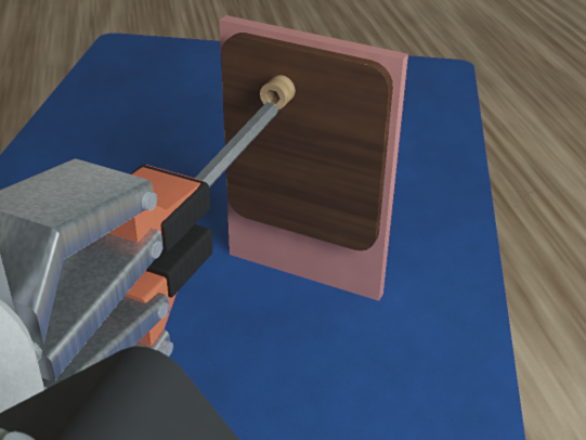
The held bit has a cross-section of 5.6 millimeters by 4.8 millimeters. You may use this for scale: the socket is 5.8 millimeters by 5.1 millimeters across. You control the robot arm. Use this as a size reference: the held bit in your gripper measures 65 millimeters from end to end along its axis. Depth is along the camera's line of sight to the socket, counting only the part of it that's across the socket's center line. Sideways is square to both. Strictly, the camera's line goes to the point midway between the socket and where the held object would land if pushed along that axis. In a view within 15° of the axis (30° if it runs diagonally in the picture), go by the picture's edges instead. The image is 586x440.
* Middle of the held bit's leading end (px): [271, 108]
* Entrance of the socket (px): [272, 96]
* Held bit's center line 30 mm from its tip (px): [222, 161]
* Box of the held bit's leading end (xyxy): [265, 101, 278, 114]
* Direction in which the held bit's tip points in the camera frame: [0.47, -0.65, 0.60]
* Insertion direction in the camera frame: [0.38, -0.53, 0.76]
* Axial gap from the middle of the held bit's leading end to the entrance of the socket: 10 mm
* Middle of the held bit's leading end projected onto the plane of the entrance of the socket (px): [284, 95]
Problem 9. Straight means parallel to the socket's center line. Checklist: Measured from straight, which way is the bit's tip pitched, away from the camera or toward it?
The tip is pitched 12° toward the camera.
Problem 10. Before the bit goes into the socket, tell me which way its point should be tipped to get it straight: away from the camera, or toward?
Away
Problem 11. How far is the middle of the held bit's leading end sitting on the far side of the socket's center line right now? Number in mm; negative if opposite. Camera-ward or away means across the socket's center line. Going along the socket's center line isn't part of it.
-4
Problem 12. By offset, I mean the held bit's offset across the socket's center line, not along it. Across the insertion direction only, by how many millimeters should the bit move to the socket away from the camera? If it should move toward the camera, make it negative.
+4 mm
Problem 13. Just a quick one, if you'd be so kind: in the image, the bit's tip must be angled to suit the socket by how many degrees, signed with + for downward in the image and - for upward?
+3°
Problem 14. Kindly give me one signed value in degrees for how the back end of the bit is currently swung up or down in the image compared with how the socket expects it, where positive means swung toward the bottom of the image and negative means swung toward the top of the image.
+3°
